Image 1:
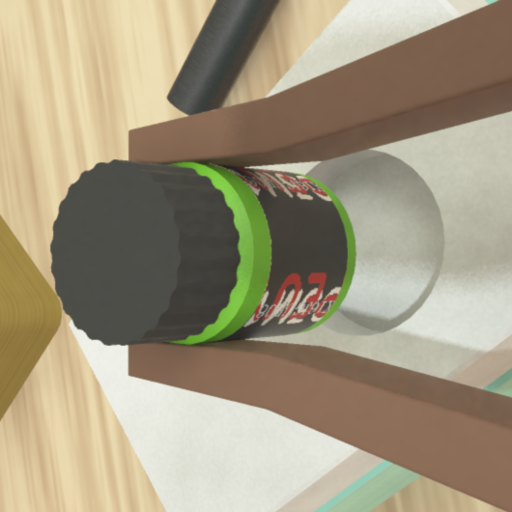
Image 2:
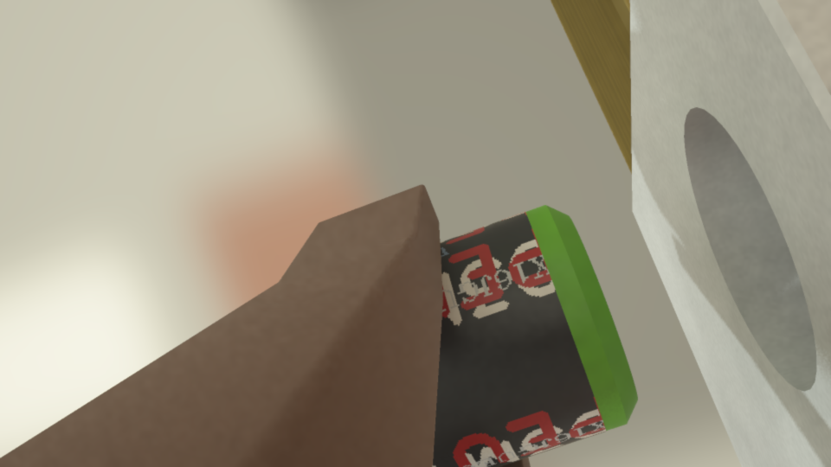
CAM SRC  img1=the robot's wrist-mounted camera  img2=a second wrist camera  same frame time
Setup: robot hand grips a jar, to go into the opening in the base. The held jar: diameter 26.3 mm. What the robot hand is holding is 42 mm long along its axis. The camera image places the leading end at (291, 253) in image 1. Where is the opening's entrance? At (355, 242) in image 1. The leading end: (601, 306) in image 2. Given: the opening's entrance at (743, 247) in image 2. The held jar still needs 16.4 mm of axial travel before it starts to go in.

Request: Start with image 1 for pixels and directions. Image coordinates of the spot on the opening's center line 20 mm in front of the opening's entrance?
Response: (288, 241)

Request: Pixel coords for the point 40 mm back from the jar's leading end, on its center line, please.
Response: (118, 253)

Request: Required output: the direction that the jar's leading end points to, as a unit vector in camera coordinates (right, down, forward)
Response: [0.73, 0.00, 0.69]

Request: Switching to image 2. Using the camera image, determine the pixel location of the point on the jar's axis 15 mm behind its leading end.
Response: (478, 349)

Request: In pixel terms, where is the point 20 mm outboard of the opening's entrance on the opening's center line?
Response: (569, 308)

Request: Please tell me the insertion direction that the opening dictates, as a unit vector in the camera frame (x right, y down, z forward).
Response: [0.93, -0.34, -0.11]

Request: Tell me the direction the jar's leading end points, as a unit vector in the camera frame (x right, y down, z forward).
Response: [0.93, -0.34, -0.11]

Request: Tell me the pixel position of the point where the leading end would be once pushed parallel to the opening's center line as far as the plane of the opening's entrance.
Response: (741, 257)

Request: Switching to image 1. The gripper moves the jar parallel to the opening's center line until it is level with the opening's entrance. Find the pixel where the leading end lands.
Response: (346, 253)

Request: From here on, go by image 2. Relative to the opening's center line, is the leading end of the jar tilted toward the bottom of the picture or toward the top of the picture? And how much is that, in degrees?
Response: 0°

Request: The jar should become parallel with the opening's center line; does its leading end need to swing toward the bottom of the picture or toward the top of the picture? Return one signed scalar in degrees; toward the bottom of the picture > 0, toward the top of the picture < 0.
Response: 0

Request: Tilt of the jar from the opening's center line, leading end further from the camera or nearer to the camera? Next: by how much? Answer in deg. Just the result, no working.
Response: 0°

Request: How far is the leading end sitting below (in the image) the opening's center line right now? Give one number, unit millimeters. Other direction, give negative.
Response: 1.0

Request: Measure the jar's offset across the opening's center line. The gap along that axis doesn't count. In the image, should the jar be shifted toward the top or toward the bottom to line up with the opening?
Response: Toward the top

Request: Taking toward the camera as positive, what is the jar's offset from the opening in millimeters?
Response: -2.5 mm

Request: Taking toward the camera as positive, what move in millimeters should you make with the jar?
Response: 2.5 mm
